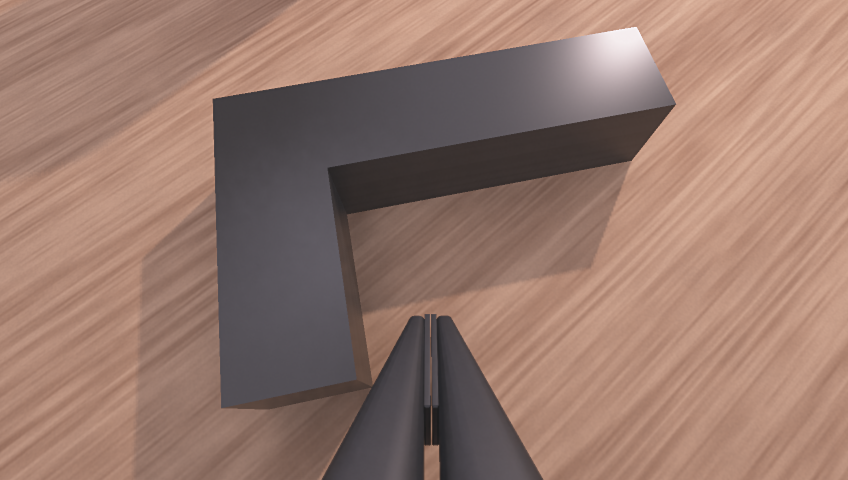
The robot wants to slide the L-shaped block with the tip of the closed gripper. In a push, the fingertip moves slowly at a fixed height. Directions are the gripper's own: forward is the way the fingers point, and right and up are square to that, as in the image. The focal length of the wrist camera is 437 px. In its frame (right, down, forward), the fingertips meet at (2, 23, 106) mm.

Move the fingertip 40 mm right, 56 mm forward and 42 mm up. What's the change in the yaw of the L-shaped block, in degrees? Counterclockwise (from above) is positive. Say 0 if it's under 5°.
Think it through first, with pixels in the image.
The push goes from (430, 332) to (559, 98).
In the image, it goes mostly up.
The center of mass is at (401, 175).
The push's line passes right of the center of mass.
Pushing up, right of the center of mass, turns it counterclockwise.
Answer: 15

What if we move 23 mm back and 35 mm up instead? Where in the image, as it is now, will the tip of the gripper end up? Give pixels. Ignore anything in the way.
(430, 272)

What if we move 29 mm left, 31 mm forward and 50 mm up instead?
(310, 94)

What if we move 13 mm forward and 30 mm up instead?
(429, 195)
